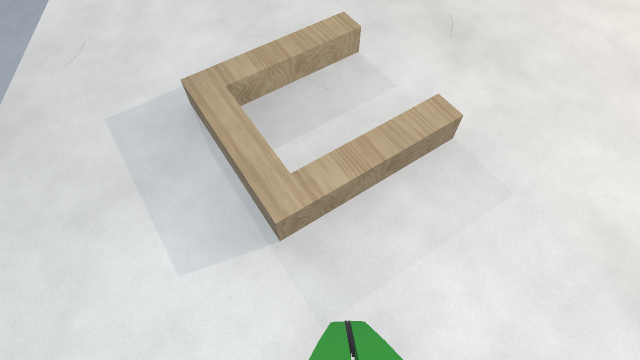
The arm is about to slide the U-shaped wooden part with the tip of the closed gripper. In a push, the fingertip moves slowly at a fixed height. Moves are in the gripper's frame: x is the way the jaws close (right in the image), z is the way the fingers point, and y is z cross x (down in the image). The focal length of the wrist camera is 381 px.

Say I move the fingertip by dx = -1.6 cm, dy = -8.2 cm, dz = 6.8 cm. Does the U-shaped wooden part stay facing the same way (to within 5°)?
Yes.
